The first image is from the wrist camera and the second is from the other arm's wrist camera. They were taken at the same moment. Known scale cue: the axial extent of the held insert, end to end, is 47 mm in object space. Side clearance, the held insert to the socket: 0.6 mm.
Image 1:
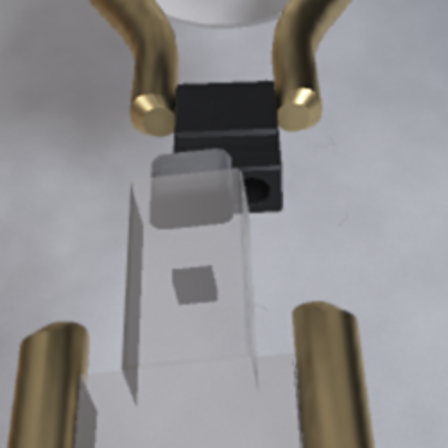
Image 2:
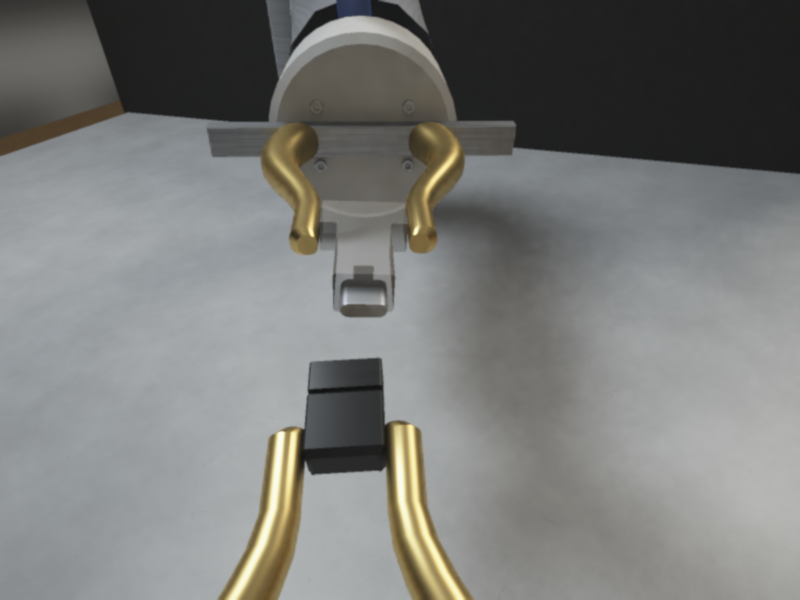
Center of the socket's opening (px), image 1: (228, 193)
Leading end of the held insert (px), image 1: (191, 160)
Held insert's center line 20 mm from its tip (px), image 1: (191, 282)
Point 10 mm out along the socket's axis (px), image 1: (229, 239)
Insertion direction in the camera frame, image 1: [-0.05, -0.60, 0.80]
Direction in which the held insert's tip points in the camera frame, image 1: [-0.06, -0.72, 0.69]
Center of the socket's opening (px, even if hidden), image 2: (347, 371)
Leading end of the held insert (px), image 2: (363, 310)
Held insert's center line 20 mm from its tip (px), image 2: (363, 264)
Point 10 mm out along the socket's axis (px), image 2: (348, 338)
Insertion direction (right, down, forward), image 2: [0.05, 0.71, -0.71]
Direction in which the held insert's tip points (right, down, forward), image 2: [0.05, 0.58, -0.81]
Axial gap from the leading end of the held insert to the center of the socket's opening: 7 mm
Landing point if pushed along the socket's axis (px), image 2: (363, 334)
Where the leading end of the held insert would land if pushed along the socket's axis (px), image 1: (191, 129)
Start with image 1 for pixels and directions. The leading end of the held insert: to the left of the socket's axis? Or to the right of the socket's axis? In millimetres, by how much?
5 mm left
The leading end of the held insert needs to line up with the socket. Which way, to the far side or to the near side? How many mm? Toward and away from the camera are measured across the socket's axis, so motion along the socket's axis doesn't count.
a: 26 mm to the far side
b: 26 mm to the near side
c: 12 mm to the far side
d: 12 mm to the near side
c
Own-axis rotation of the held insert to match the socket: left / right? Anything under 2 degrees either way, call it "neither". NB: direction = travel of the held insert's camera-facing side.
Right
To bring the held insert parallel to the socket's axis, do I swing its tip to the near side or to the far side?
Far side
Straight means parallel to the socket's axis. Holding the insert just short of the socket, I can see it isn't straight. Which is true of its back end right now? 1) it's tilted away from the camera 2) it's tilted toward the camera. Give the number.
1
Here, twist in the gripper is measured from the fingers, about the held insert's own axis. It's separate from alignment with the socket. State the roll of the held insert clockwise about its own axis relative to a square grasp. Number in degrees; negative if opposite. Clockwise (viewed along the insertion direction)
-2
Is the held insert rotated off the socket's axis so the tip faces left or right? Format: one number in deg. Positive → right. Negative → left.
-1
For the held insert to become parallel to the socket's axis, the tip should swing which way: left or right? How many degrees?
1 degree right
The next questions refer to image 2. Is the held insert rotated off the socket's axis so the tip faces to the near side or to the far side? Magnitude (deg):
9 degrees to the near side
